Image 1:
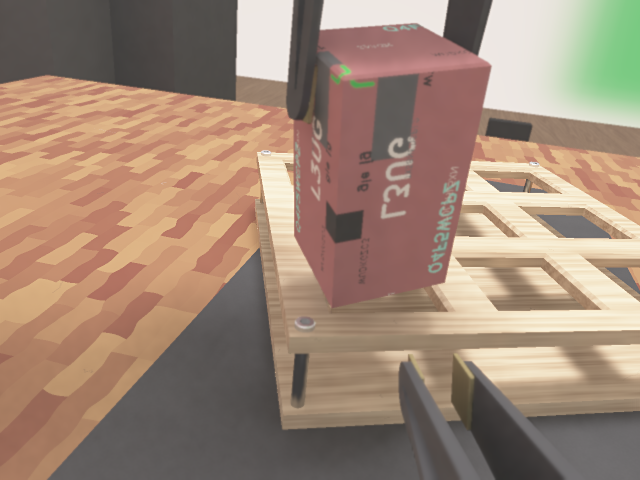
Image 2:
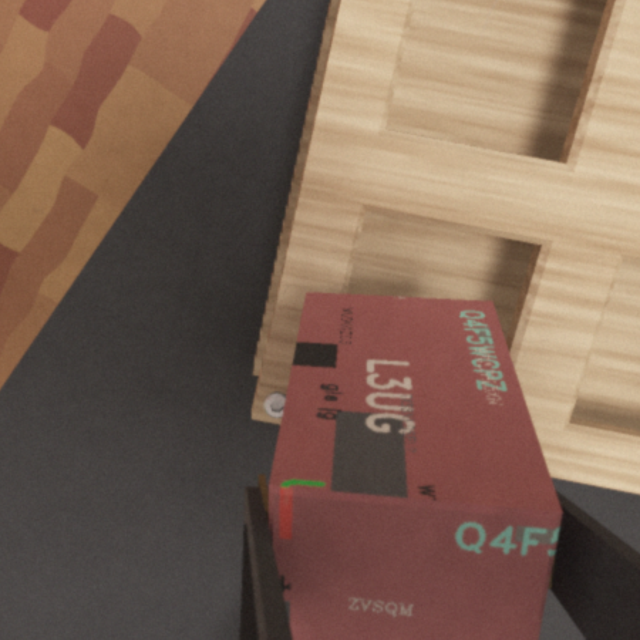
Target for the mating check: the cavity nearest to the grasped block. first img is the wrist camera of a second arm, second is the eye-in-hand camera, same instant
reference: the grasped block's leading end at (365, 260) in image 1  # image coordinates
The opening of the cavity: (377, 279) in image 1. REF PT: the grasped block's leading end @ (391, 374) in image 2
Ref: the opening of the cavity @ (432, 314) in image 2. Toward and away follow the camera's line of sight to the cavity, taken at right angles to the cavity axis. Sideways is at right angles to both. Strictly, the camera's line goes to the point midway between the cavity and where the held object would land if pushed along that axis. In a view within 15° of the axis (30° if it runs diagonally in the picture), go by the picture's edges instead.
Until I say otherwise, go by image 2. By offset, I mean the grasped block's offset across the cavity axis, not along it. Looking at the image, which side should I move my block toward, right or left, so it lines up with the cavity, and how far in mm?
Right, 15.4 mm

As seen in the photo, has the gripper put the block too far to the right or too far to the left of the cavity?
It has put it too far to the left.

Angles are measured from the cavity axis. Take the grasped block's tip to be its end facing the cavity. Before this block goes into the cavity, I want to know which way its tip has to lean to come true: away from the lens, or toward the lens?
Away from the lens

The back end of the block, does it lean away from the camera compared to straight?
Yes

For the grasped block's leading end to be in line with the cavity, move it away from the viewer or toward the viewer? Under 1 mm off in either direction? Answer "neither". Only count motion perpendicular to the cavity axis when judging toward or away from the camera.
toward

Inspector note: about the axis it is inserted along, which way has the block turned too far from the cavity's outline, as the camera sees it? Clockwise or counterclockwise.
counterclockwise

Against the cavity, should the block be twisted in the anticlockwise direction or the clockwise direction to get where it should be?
clockwise

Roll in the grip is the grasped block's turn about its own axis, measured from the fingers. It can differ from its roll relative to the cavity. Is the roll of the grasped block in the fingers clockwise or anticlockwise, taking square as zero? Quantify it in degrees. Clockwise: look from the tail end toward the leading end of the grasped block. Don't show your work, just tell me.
1° anticlockwise

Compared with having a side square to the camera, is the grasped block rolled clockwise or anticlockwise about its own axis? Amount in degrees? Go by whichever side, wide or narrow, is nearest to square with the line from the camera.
6° clockwise

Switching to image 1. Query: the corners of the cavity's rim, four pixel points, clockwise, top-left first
(314, 252), (412, 253), (450, 309), (332, 310)

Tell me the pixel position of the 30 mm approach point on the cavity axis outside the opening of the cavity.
(388, 207)

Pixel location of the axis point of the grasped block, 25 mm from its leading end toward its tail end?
(371, 199)

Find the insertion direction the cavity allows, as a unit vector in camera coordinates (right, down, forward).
[-0.09, 0.90, 0.44]

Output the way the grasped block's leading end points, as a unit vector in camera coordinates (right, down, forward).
[-0.02, 0.80, 0.60]

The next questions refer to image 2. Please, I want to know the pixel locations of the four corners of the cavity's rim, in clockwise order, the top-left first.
(366, 212), (544, 246), (494, 411), (327, 378)

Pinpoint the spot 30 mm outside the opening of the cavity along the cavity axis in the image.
(462, 354)

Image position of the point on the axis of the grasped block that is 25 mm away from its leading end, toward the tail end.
(393, 433)

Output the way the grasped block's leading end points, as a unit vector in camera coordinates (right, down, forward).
[0.17, -0.40, 0.90]

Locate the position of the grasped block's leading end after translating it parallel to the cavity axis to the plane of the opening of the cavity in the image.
(381, 353)

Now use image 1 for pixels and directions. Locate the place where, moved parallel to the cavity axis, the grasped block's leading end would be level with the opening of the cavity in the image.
(360, 296)
